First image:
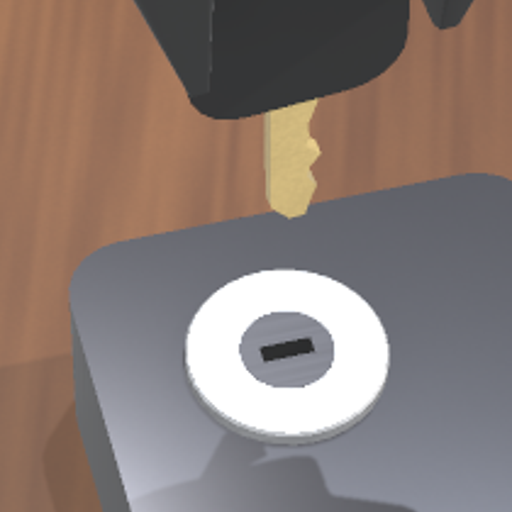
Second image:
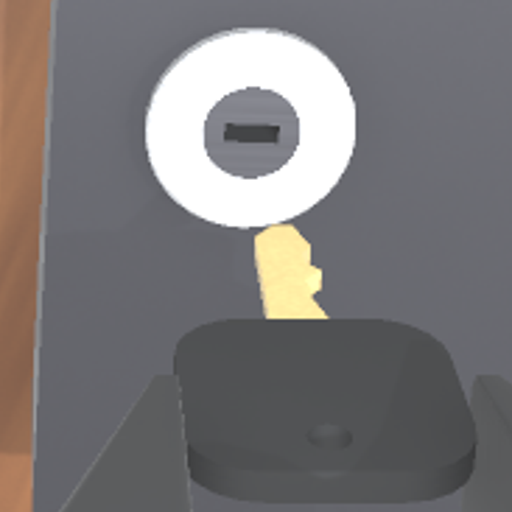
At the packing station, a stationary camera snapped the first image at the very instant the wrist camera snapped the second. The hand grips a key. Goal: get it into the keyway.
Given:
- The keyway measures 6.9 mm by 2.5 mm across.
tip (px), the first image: (294, 209)
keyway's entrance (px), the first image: (287, 349)
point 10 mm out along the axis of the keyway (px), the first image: (289, 303)
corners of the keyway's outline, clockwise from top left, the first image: (259, 347), (310, 337), (315, 352), (264, 362)
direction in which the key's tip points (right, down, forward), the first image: [-0.01, 0.48, 0.88]
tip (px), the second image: (282, 233)
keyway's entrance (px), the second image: (251, 133)
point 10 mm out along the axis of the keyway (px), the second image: (261, 164)
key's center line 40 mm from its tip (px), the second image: (325, 434)
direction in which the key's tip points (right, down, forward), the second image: [0.00, -0.38, 0.93]
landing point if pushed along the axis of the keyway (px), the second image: (250, 133)
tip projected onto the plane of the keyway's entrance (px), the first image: (286, 350)

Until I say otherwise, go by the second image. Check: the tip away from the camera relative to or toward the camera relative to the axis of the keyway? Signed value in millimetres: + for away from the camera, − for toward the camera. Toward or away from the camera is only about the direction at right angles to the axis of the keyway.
0.0

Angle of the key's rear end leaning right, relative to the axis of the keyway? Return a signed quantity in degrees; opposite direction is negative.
-3

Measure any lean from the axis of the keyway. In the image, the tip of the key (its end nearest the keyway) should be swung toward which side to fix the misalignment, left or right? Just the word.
left

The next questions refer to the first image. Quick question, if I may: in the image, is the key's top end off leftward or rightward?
It is off 2° leftward.

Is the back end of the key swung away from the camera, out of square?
No

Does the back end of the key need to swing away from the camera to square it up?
Yes

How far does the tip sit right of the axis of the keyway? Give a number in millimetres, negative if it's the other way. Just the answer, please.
-0.1
